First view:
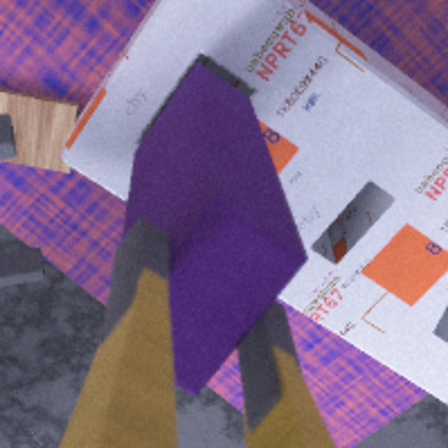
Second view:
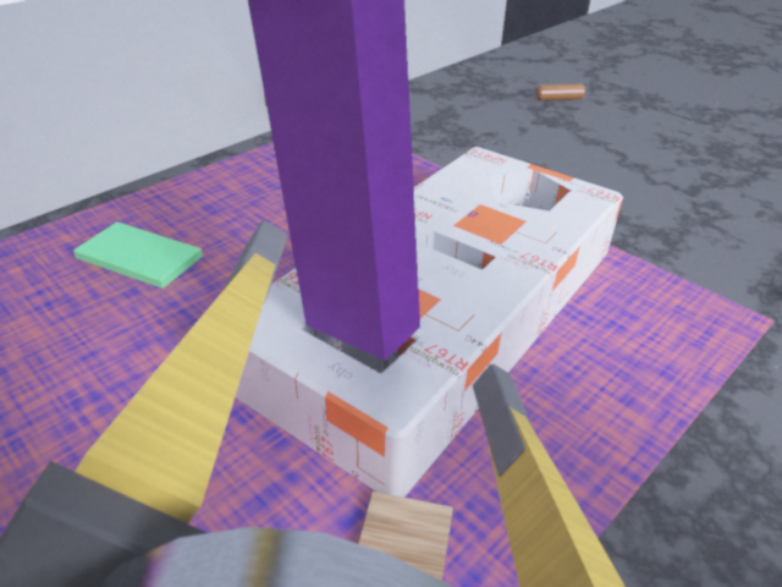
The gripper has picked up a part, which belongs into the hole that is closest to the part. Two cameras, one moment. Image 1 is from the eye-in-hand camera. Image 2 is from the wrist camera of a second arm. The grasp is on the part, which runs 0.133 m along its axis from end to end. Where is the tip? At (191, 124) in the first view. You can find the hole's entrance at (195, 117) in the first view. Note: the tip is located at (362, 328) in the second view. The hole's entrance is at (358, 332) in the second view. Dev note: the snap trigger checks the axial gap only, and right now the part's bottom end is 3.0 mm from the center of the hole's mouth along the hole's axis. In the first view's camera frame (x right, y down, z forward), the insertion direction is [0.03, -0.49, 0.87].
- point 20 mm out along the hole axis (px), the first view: (192, 138)
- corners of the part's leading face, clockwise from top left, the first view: (197, 65), (245, 98), (185, 180), (139, 150)
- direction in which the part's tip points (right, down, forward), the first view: [-0.04, -0.41, 0.91]
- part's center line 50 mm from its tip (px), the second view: (349, 209)
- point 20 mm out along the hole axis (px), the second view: (357, 291)
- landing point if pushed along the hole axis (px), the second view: (362, 334)
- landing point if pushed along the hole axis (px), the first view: (192, 121)
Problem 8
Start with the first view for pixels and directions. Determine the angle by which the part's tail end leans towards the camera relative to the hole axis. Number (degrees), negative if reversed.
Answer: 5.4
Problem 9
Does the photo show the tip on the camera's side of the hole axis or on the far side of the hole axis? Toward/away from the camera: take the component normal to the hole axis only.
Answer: far side
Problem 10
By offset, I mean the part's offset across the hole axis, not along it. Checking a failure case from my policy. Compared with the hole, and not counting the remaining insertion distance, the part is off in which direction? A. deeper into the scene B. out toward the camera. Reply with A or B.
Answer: A
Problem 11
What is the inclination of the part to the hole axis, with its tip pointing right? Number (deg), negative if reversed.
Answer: -3.2
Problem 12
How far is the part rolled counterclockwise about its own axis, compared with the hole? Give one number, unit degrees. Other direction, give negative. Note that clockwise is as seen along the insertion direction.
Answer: 0.0
